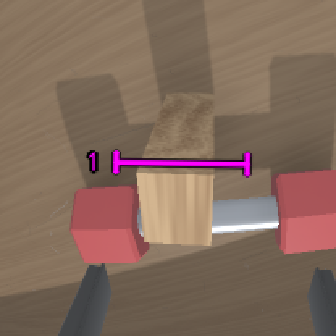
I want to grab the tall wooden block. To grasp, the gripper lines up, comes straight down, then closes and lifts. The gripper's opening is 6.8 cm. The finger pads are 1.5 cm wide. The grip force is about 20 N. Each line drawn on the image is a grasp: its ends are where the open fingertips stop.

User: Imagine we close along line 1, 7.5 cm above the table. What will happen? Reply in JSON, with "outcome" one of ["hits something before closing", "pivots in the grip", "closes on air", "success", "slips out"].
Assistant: {"outcome": "success"}
